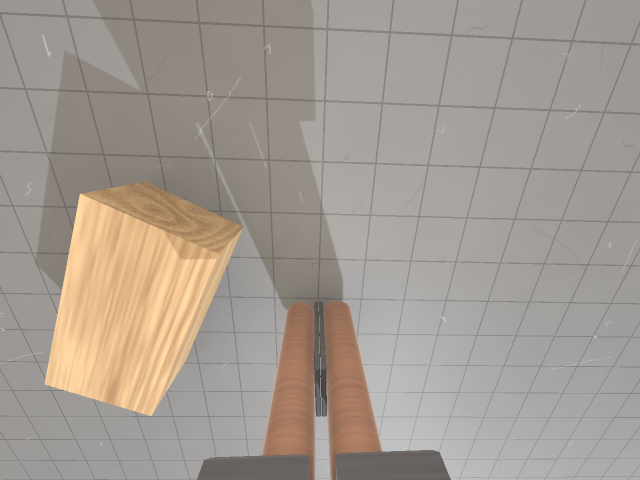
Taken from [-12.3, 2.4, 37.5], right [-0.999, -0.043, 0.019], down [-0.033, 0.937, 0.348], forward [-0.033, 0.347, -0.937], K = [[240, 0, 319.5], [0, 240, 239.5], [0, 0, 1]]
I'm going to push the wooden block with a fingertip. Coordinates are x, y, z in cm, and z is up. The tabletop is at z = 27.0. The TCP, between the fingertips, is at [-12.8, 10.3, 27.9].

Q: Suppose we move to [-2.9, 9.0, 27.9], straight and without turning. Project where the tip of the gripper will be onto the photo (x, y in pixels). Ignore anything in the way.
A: [106, 292]

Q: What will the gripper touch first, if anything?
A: The wooden block
